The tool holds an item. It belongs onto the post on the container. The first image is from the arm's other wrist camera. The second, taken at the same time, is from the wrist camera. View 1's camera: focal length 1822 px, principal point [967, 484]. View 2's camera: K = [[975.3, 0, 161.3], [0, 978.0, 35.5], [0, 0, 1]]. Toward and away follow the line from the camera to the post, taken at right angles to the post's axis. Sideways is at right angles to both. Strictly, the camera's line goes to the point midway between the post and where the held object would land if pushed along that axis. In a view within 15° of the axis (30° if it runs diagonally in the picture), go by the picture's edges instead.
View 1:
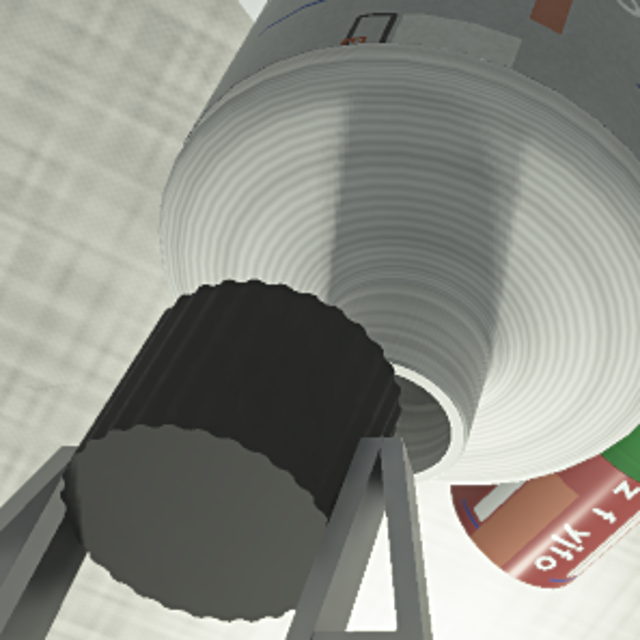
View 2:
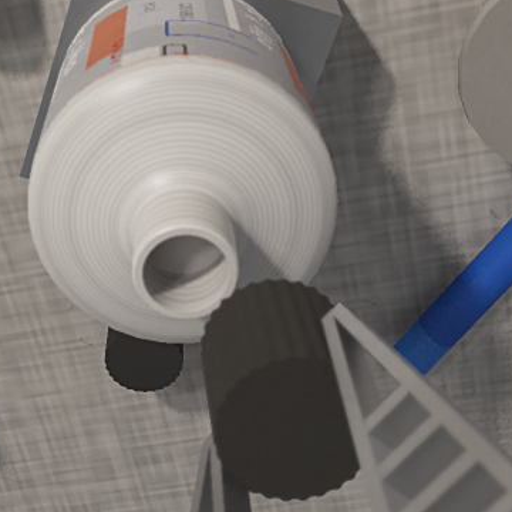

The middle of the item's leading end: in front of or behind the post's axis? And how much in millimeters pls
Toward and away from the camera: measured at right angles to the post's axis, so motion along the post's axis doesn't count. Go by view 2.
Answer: behind, 7.2 mm
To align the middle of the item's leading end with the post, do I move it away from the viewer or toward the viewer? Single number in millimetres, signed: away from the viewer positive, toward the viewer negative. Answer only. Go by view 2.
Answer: -7.2
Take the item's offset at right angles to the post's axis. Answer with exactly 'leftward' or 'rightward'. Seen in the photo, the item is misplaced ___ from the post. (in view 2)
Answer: rightward
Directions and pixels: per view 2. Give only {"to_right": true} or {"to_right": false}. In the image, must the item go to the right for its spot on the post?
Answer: {"to_right": false}
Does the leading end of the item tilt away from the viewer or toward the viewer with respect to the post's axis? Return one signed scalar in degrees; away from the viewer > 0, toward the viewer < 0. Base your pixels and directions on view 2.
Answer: +1
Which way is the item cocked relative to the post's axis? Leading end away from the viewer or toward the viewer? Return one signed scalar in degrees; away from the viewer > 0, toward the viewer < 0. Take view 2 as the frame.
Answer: +1
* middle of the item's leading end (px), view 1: [278, 380]
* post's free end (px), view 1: [380, 424]
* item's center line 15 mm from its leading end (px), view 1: [216, 496]
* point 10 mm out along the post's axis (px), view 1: [354, 495]
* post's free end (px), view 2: [185, 274]
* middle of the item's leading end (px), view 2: [273, 344]
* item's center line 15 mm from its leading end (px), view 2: [291, 411]
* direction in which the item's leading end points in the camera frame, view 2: [-0.04, -0.26, 0.96]
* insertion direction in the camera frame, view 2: [0.00, -0.29, 0.96]
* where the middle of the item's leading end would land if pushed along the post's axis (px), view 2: [266, 307]
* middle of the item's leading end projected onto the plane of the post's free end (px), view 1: [307, 312]
